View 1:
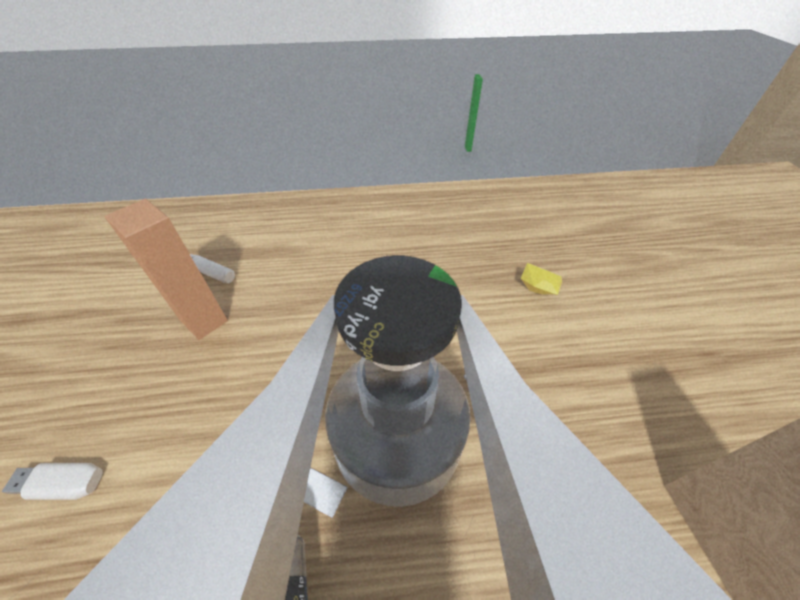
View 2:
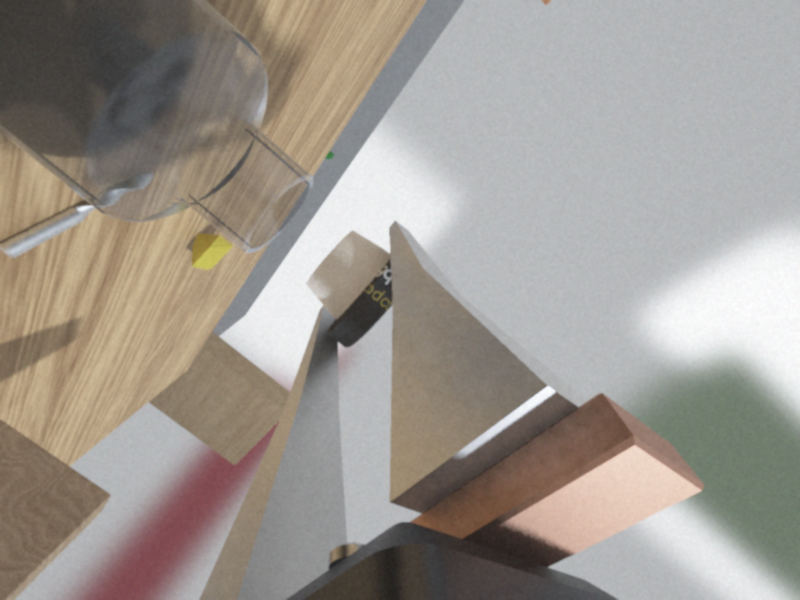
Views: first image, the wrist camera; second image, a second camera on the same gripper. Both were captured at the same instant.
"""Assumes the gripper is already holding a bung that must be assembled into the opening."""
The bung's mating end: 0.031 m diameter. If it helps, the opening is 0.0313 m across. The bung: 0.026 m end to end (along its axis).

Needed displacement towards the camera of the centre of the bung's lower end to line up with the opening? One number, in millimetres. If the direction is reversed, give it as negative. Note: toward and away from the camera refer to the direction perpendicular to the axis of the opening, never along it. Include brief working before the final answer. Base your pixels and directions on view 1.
View 1: leading end at (397, 341), opening at (397, 371)
View 2: leading end at (329, 257), opening at (280, 215)
Let g be the gap along the axis, d the offset away from view 1's camera, and s the offset to the right in view 1
s ≈ -0.1 mm
In view 1 it looks 11.5 mm out along the axis: 0.5 g + 0.86 d = 11.5
In view 2 it looks 22.1 mm out along the axis: 0.97 g + 0.23 d + 0.1 s = 22.1
Solving: g = 22.8 mm, d = 0.1 mm
Answer: 0.1

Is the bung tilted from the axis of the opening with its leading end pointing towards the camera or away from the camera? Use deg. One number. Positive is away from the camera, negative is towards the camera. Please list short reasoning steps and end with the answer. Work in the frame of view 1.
Leading end at (397, 341)
20 mm back along its center line: (397, 308)
If it were straight, that would be at (397, 308)
The difference has a component of 0.0 px away from the camera
At about 2.19 px/mm, that's 0.0 / 2.19 = 0.0 mm
Its tail end leans asin(0.0 / 20) = 0° that way
Answer: 0

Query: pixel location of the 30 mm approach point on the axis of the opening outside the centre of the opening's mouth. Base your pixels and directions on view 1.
(397, 330)

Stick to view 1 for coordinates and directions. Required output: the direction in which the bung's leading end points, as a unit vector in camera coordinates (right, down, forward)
[0.00, 0.66, 0.76]

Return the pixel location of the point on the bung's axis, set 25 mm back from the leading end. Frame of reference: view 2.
(381, 301)

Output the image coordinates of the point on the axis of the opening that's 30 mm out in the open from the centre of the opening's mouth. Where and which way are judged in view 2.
(344, 270)

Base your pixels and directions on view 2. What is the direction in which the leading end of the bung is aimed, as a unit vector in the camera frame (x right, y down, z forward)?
[-0.75, -0.65, -0.13]

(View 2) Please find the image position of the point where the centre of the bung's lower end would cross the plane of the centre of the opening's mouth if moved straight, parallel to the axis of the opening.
(280, 215)

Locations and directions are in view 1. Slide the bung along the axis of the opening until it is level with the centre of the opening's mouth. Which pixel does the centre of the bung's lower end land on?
(397, 371)
